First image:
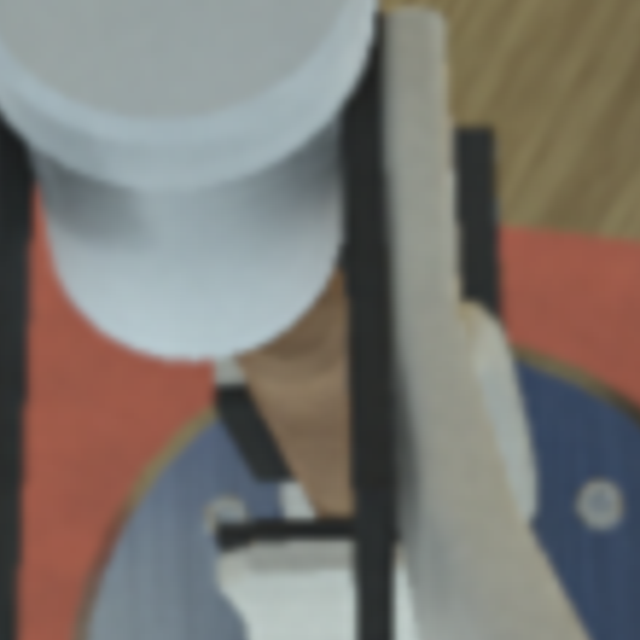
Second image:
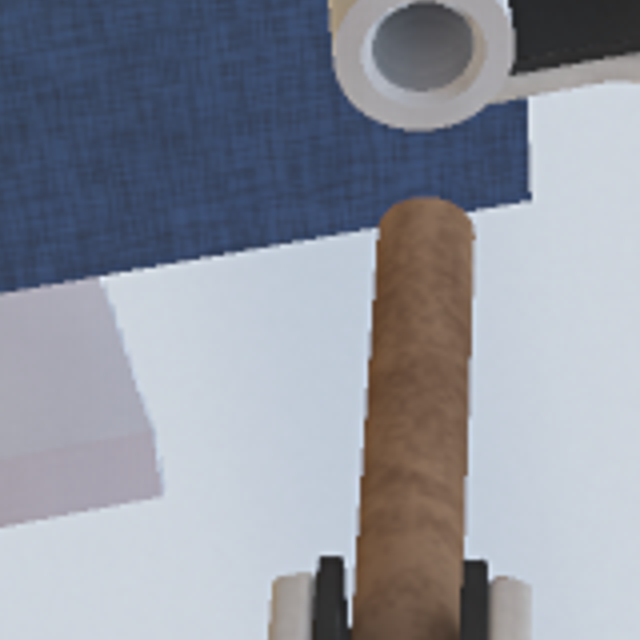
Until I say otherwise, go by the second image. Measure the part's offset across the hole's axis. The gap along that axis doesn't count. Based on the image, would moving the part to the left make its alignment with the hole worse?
Yes
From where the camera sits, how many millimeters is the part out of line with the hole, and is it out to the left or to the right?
1.5 mm, to the left
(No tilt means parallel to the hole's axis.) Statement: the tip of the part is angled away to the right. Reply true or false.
true
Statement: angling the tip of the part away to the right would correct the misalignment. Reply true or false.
false
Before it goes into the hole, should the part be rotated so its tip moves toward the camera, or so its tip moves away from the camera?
It should be rotated so its tip moves away from the camera.
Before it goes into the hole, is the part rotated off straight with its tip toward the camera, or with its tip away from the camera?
It's rotated with its tip toward the camera.
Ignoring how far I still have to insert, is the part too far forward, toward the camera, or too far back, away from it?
It's too far back.
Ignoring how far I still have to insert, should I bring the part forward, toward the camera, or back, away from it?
I should bring it forward.
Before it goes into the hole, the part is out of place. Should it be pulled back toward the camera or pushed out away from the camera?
Pulled back
